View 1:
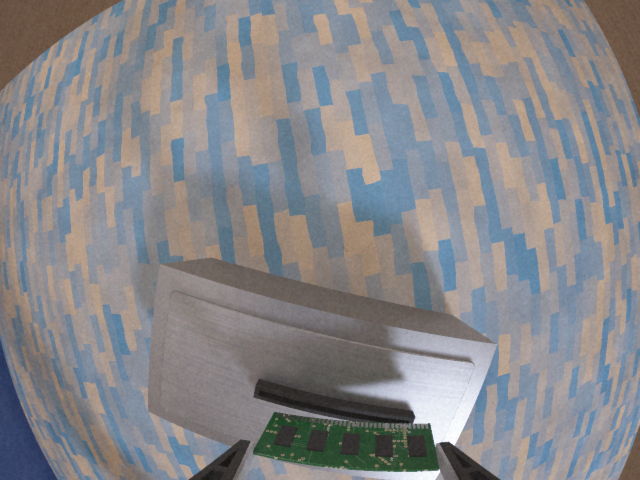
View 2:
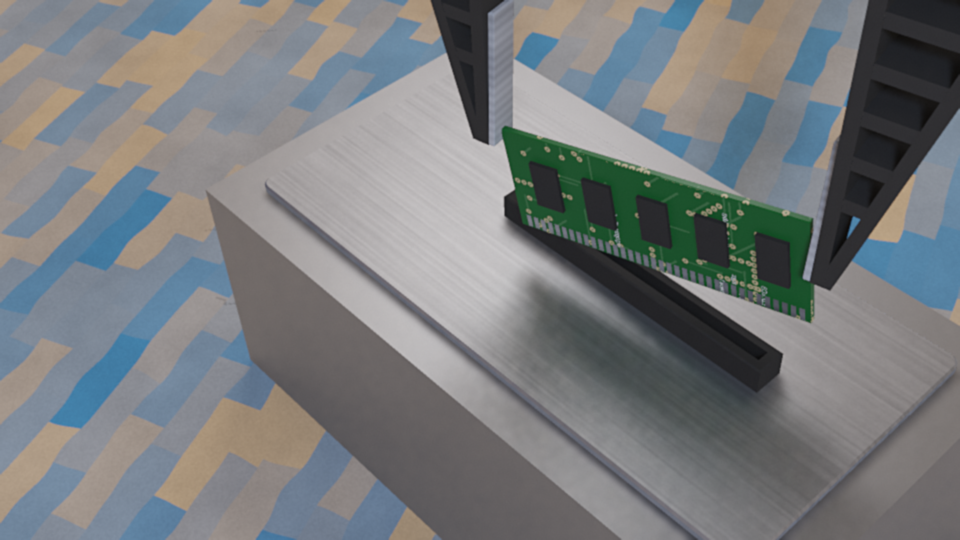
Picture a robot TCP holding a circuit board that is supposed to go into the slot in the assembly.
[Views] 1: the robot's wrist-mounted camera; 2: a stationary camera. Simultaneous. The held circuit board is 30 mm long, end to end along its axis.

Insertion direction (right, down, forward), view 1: [0.07, 0.02, 1.00]
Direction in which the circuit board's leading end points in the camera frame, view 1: [0.19, -0.08, 0.98]
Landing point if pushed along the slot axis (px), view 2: (657, 286)
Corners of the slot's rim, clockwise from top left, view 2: (517, 195), (526, 189), (767, 352), (758, 359)
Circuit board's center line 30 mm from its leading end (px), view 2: (645, 171)
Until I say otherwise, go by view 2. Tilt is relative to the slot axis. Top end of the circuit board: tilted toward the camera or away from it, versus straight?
Toward
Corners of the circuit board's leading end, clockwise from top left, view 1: (277, 412), (427, 423), (426, 425), (277, 414)
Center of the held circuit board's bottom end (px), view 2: (659, 268)
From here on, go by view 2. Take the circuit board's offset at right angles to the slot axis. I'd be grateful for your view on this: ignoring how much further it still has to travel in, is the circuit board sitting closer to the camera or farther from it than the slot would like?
closer
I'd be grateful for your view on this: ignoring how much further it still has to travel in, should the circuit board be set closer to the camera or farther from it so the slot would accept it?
farther
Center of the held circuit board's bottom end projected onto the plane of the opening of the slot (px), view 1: (350, 415)
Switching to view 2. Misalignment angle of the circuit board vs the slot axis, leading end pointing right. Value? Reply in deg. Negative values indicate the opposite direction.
9
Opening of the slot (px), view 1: (335, 411)
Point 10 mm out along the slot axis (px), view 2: (635, 237)
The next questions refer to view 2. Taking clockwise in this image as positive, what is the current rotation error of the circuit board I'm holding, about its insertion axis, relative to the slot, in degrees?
-12°
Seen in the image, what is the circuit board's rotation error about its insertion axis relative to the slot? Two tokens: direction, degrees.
anticlockwise 12
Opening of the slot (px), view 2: (633, 268)
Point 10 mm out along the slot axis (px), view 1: (335, 423)
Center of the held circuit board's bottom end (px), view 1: (351, 422)
